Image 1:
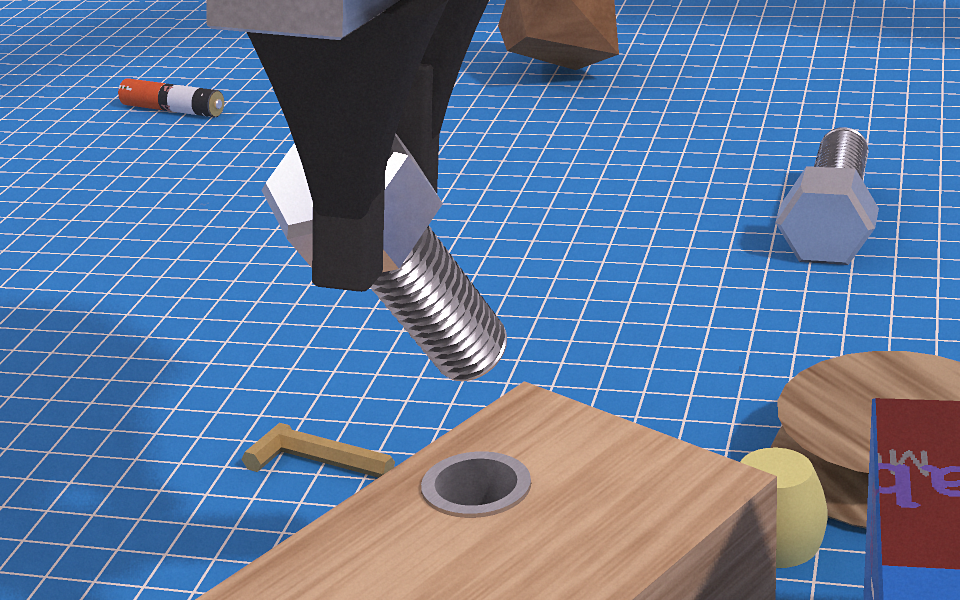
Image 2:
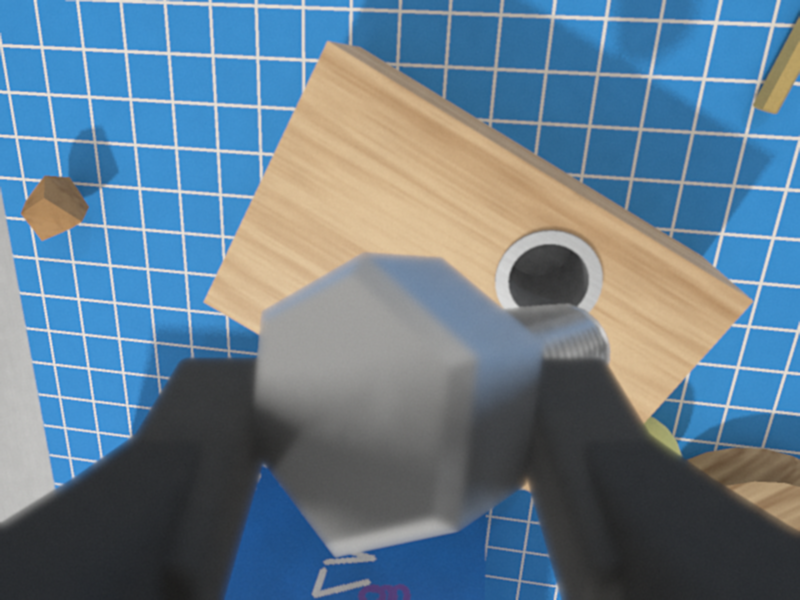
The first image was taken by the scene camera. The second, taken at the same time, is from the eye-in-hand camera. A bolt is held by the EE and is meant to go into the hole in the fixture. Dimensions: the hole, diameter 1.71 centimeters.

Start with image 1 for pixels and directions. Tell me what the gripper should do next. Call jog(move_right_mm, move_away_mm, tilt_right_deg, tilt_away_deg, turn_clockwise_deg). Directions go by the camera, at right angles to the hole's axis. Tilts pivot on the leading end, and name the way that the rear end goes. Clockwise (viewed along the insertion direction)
jog(-1.6, 0.2, 22, 24, 0)
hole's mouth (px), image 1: (475, 481)
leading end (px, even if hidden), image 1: (472, 348)
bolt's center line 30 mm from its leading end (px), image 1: (404, 263)
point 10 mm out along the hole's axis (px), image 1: (472, 440)
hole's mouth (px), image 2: (548, 281)
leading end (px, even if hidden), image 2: (564, 350)
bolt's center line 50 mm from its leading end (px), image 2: (396, 395)
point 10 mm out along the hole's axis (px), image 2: (552, 297)
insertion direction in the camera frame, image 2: [0.15, -0.34, 0.93]
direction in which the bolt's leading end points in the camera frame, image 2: [0.58, -0.02, 0.82]
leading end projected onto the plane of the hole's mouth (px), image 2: (548, 289)
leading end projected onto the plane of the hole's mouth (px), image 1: (483, 481)
